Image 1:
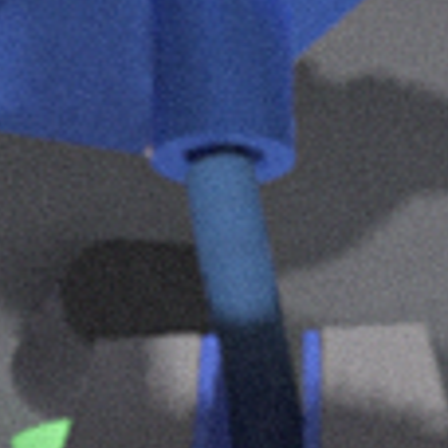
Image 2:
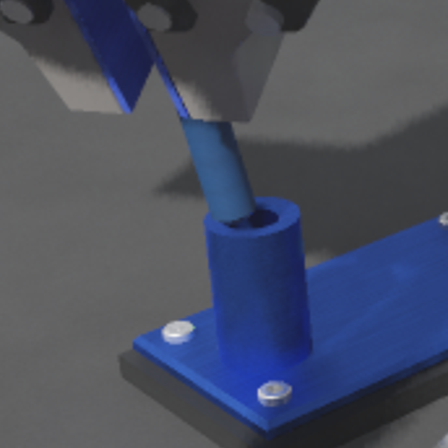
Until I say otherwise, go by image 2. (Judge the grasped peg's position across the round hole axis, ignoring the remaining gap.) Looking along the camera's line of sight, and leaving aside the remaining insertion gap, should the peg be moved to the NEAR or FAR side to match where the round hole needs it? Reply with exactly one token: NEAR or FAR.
FAR

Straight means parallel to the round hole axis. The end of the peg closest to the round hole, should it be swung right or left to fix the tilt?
It should be swung left.

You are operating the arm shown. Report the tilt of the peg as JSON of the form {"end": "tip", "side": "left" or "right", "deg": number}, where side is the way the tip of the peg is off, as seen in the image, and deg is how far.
{"end": "tip", "side": "right", "deg": 10}

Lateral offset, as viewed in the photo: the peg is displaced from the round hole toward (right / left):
Left

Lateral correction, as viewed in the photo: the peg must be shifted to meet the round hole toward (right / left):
Right
